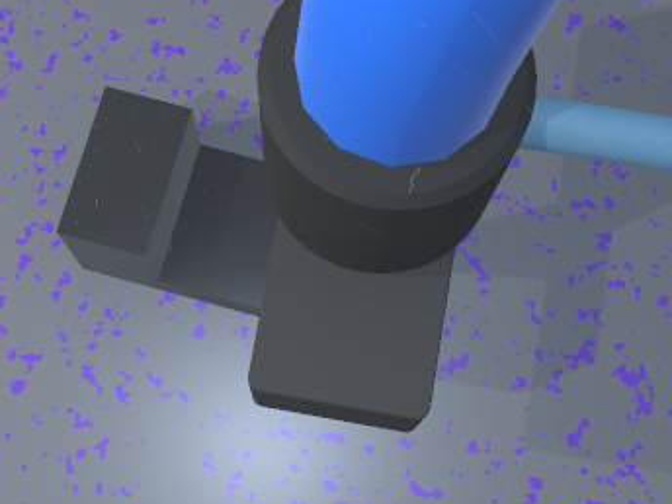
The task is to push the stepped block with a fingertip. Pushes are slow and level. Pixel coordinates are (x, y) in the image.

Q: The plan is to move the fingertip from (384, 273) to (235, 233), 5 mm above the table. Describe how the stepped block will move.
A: It slides along with almost no turn.
